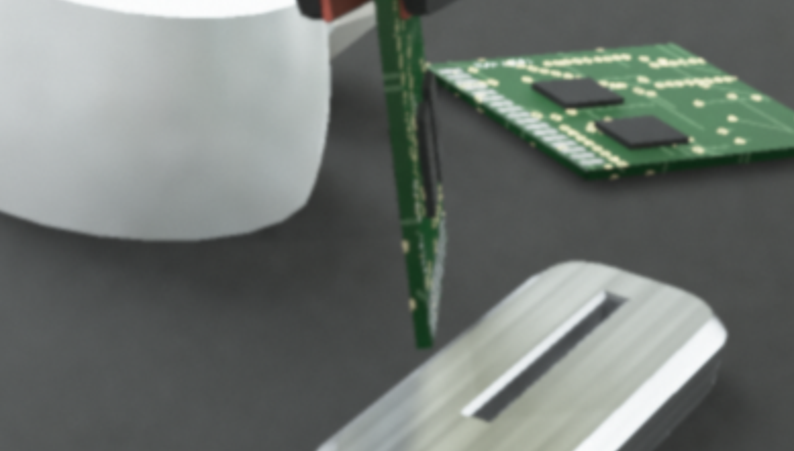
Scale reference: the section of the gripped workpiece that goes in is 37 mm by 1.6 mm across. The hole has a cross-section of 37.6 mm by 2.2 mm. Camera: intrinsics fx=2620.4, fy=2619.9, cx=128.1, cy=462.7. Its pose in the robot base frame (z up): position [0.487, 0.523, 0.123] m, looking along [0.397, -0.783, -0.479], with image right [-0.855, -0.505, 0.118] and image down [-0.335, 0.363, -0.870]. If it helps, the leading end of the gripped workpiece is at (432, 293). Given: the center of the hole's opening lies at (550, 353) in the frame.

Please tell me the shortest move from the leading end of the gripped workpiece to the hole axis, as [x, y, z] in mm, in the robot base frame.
[-11.7, -6.0, 0.0]
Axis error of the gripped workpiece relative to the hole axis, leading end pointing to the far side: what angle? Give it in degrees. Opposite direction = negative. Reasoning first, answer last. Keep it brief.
If it were straight, the gripped workpiece would be seen about 66° from end-on
It's seen about 73° from end-on
Its back end leans 73 - 66 = 7° to the far side, so its leading end points to the near side
So: -7
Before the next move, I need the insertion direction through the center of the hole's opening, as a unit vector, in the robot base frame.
[0.00, 0.00, -1.00]
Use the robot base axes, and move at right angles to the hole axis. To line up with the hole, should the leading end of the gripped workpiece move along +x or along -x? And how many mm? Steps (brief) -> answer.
Move right ≈ 13.0 mm, along [-0.95, -0.32, 0.00]
Move to the far side ≈ 2.0 mm, along [0.32, -0.95, 0.00]
x: 13.0 × -0.95 + 2.0 × 0.32 = -11.7 mm
So: 11.7 mm -x
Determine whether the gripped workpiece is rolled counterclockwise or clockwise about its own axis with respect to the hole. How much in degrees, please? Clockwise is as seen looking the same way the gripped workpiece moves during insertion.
22° counterclockwise
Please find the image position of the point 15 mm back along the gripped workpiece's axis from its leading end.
(415, 151)
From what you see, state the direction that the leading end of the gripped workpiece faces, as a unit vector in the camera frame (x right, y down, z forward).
[0.15, 0.93, 0.33]
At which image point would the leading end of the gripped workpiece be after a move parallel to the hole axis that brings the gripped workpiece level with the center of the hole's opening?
(424, 336)
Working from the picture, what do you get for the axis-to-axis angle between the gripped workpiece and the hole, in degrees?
18
